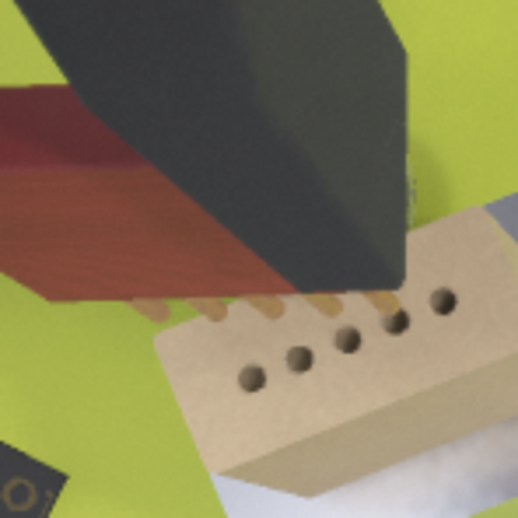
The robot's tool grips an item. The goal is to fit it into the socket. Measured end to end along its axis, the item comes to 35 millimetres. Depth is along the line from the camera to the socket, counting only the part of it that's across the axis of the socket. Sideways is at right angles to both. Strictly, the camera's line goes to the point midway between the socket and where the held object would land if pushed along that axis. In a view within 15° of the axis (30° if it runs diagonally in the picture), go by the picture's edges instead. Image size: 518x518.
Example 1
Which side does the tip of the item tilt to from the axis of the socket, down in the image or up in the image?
Down
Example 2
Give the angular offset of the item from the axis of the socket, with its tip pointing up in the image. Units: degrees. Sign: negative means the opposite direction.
-5
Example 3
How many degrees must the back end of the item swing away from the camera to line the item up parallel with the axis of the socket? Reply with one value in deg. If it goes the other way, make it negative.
-6
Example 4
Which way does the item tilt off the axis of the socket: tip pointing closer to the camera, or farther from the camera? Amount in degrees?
Closer, 6 degrees
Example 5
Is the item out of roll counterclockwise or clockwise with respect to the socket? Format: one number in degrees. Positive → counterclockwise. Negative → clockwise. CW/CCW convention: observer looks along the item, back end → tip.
-21
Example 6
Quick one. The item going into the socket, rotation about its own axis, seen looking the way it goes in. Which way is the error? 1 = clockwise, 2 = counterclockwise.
1
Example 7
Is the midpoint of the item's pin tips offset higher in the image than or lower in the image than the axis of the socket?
Lower
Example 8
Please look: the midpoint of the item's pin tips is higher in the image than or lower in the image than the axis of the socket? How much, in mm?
Lower, 0.9 mm
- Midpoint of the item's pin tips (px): (274, 309)
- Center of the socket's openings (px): (346, 339)
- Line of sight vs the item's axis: 30 degrees
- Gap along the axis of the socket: 18.1 mm
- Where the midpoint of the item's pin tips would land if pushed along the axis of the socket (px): (344, 348)
